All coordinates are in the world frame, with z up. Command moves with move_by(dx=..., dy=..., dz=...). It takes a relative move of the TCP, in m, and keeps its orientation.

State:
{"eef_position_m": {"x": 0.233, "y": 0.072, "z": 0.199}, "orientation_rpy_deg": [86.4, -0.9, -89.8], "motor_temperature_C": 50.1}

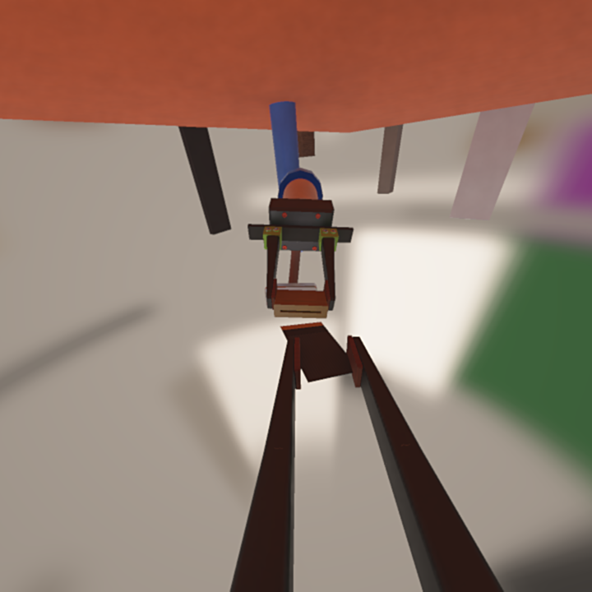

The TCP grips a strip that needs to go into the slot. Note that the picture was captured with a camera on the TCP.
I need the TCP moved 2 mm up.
move_by(dx=0.000, dy=0.000, dz=0.002)
